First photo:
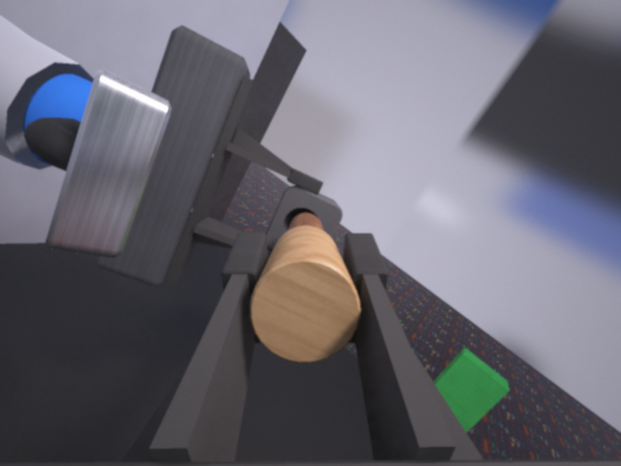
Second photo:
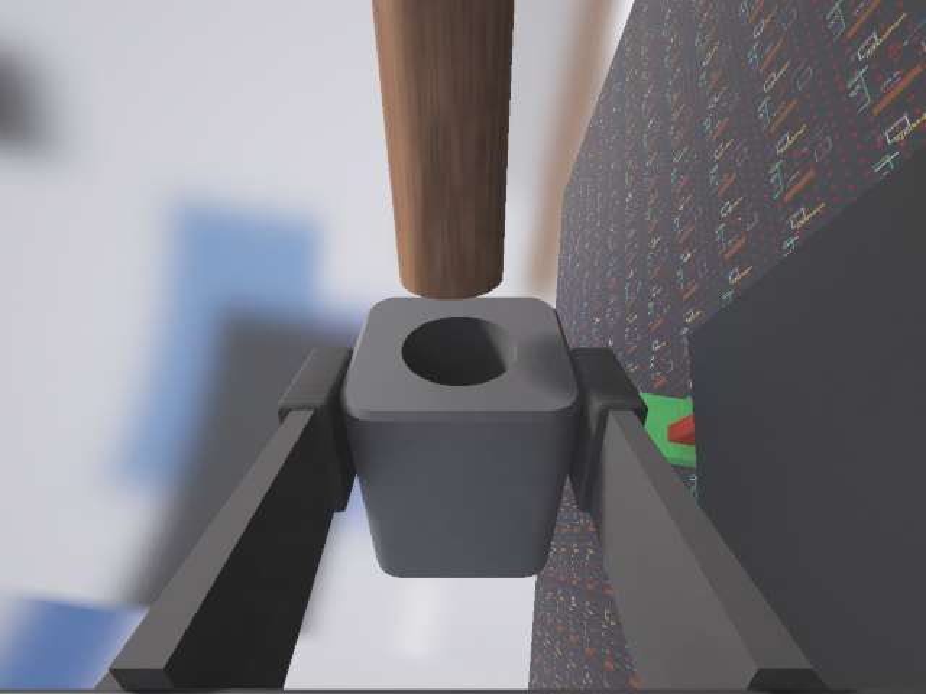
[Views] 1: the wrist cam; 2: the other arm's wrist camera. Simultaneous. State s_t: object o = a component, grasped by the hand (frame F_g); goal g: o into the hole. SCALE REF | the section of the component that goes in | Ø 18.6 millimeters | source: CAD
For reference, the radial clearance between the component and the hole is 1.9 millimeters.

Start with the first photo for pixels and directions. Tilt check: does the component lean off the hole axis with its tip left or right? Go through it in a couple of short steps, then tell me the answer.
Tip at [306, 229]
50 mm back along its center line: [305, 250]
If it were straight, that would be at [299, 249]
The difference has a component of 5.9 px right
At about 2.51 px/mm, that's 5.9 / 2.51 = 2.4 mm
Its back end leans asin(2.4 / 50) = 3° that way, so its tip points left
Final answer: Left
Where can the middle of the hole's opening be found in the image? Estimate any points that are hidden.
[301, 225]
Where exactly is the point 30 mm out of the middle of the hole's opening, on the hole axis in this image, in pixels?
[297, 234]
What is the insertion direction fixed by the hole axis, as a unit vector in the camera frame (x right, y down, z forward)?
[0.03, -0.17, 0.99]
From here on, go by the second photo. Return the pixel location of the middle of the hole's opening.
[459, 347]
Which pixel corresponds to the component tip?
[451, 275]
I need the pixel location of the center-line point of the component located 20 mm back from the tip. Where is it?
[448, 158]
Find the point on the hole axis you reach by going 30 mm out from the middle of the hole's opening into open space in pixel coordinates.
[458, 191]
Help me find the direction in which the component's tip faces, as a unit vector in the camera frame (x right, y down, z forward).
[0.01, 0.83, 0.56]
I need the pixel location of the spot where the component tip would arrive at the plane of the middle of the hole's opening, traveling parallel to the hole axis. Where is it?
[452, 338]
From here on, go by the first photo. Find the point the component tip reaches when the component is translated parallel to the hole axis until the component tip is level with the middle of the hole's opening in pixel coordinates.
[307, 225]
